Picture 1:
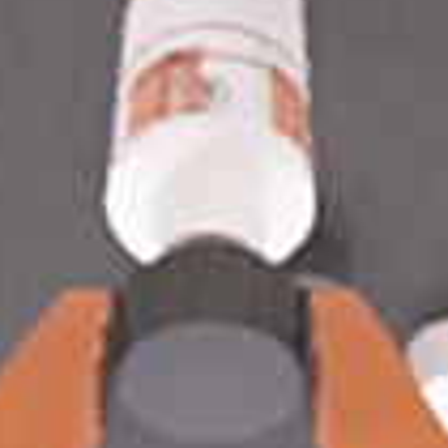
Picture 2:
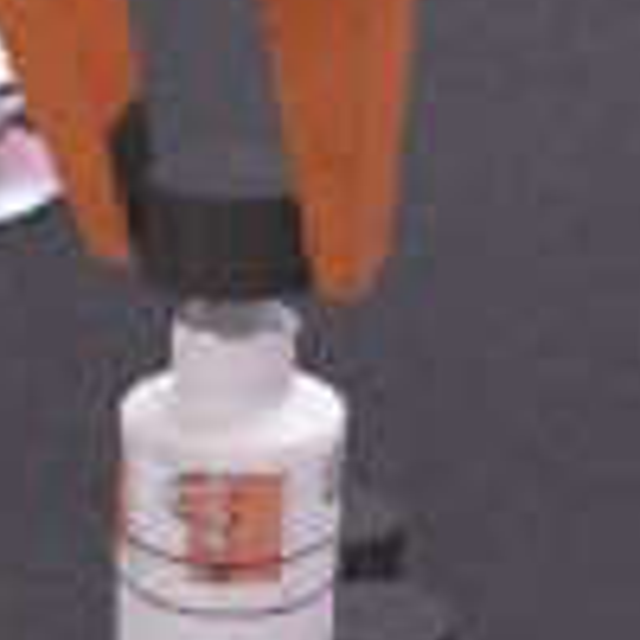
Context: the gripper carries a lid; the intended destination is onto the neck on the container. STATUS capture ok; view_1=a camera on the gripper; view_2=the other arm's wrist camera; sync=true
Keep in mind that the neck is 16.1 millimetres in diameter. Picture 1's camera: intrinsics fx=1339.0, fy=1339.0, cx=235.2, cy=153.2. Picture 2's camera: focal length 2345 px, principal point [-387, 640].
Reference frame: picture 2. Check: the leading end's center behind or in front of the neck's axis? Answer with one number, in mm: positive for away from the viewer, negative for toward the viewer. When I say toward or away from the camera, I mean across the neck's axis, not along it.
0.1

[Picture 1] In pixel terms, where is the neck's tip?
[209, 270]

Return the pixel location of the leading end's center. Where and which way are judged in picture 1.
[211, 302]

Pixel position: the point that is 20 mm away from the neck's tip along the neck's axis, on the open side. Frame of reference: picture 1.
[207, 381]

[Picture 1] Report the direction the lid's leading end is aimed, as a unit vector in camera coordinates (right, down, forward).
[0.00, -0.65, 0.76]

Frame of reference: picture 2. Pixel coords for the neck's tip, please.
[235, 317]

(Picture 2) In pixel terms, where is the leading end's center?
[234, 273]

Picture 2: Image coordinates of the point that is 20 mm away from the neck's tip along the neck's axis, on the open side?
[240, 174]

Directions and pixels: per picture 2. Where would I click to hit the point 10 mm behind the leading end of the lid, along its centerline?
[237, 201]

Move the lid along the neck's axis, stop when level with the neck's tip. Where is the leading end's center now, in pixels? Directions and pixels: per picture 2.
[232, 317]

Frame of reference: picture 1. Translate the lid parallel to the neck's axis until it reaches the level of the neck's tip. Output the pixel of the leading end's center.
[211, 270]
